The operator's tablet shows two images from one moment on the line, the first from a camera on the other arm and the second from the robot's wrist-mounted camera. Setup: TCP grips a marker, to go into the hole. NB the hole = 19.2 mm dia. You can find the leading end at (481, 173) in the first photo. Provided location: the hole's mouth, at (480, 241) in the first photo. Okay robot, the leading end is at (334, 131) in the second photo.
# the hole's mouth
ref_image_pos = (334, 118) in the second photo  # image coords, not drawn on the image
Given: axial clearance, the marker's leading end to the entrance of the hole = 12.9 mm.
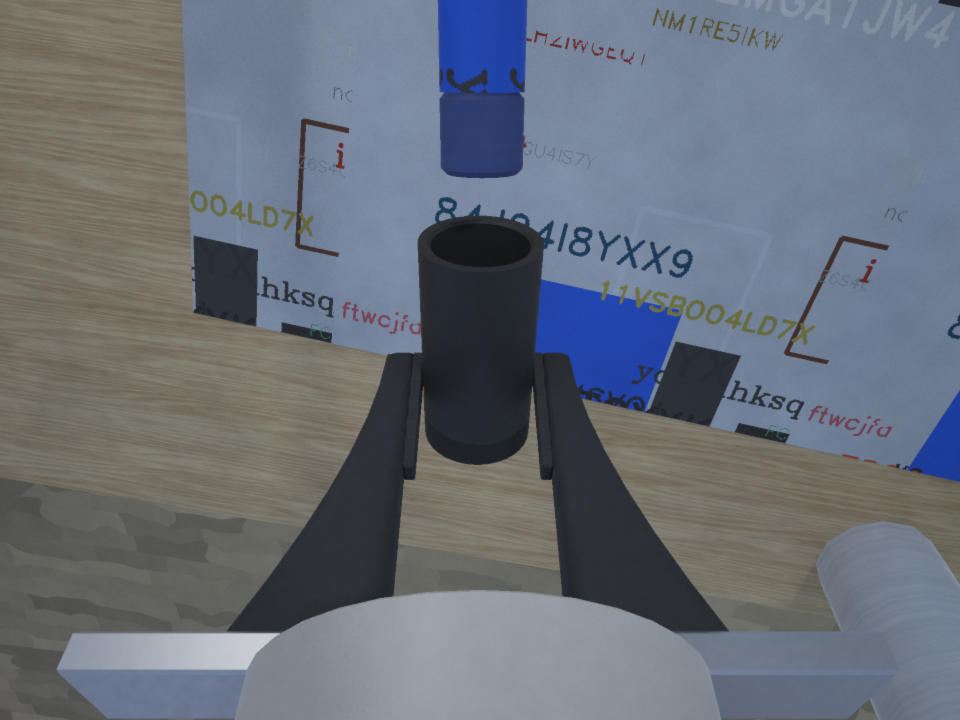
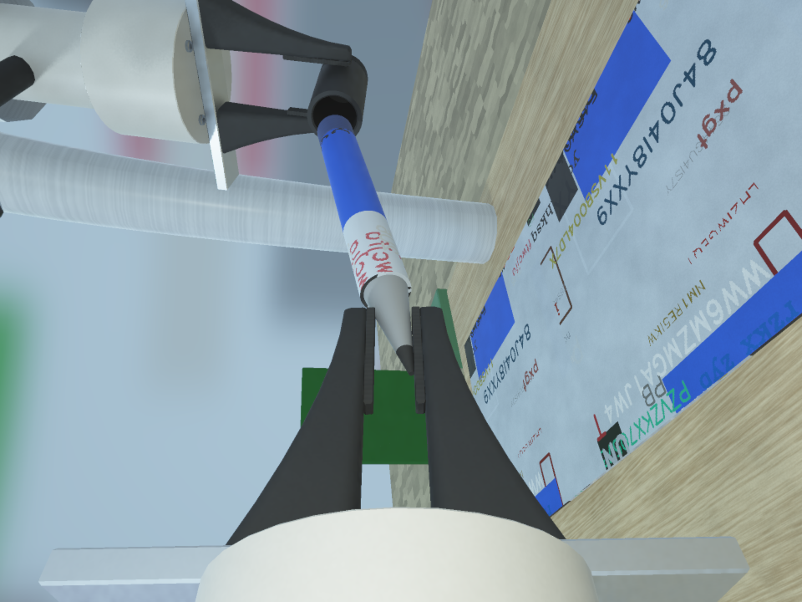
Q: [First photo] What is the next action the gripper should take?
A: Tilt the marker's tail end 13° towards the camera, pivoting on its leading end. Then slide it straight in.
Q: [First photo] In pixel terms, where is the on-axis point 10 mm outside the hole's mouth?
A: (481, 191)
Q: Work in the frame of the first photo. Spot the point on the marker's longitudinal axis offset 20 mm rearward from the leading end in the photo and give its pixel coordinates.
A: (482, 51)
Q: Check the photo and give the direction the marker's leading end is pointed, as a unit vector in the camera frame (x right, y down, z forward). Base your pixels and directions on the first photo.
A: [0.00, 0.92, 0.39]
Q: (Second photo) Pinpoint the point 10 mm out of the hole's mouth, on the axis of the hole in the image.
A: (332, 128)
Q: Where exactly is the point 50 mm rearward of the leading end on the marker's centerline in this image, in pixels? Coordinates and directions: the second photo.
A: (353, 191)
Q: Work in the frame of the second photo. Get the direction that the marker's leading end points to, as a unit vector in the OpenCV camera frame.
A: [-0.22, -0.65, 0.73]
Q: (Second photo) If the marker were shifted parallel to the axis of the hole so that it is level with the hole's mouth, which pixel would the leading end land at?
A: (337, 118)
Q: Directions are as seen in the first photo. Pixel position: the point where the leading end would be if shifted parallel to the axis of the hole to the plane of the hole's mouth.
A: (480, 238)
